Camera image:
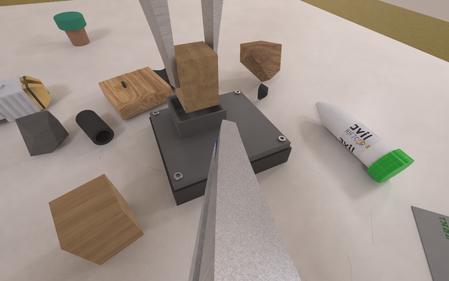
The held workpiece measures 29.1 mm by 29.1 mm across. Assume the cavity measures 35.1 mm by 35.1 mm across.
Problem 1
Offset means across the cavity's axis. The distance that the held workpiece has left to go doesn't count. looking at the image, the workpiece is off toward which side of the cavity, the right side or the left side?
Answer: the right side

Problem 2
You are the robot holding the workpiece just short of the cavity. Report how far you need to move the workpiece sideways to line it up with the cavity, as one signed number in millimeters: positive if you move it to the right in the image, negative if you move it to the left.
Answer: -2.4 mm

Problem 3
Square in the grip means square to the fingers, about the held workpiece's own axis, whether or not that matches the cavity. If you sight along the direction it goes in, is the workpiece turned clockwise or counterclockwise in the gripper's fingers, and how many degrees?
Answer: Clockwise, 21 degrees
